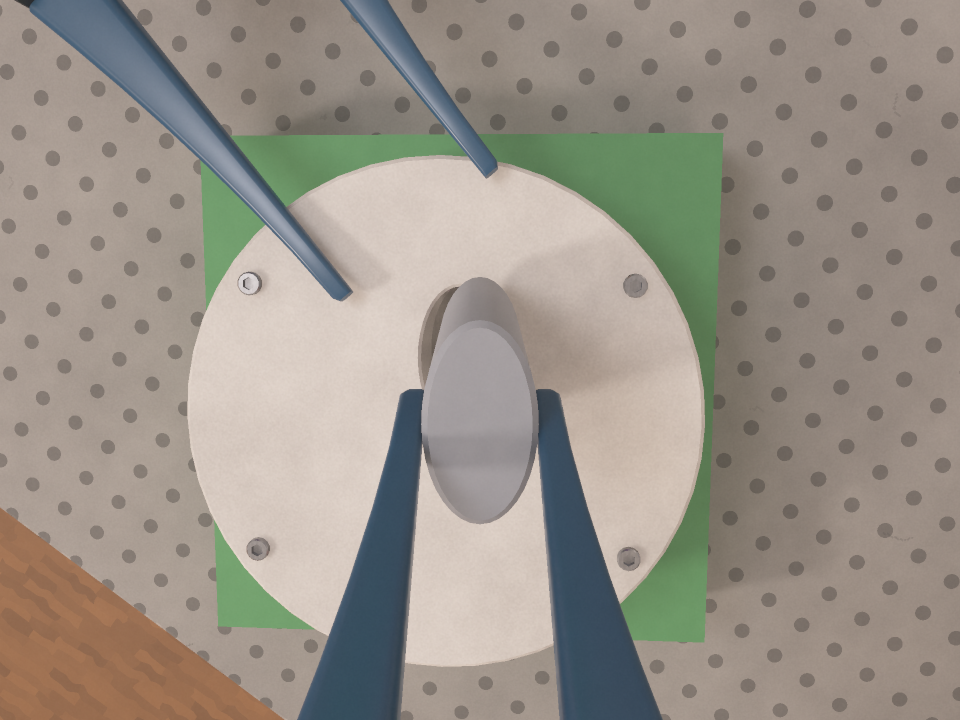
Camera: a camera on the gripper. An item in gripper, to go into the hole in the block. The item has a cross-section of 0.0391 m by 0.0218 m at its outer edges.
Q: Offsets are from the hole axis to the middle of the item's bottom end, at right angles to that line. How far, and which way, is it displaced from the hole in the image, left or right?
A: 5.9 mm right
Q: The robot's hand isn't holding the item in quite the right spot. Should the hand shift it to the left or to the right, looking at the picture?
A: It should shift it to the left.
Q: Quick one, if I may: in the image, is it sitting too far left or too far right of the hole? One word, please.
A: right
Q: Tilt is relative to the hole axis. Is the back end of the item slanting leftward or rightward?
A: It slants rightward.
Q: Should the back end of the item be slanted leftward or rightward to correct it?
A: It should be slanted leftward.
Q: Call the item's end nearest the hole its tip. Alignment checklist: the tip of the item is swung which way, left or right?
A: left
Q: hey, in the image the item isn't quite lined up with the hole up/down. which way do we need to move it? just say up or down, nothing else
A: down
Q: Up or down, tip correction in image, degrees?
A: Down 3.6°
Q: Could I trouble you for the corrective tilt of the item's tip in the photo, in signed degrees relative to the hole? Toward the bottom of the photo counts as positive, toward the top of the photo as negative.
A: +3.6°
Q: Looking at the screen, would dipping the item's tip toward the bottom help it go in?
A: Yes
